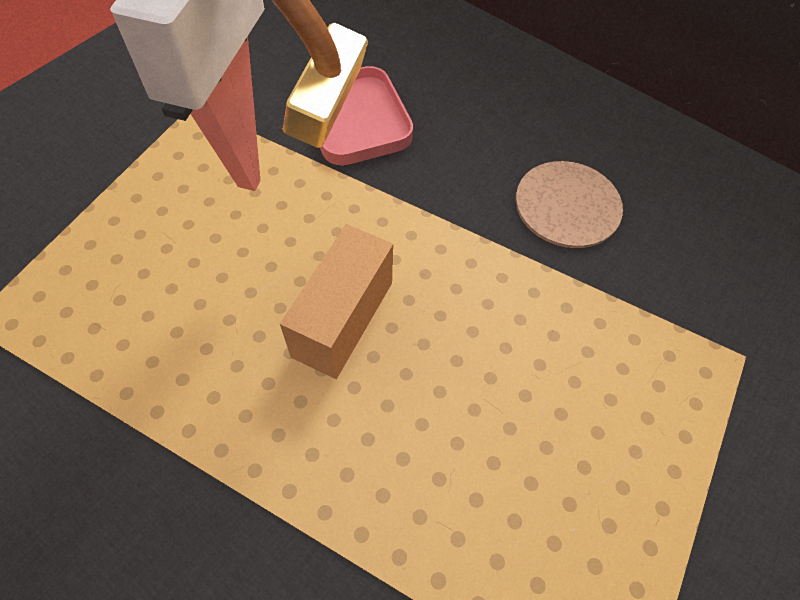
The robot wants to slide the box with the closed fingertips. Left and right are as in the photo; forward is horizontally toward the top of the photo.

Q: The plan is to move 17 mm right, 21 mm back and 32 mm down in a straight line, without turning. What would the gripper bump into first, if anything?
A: Nothing
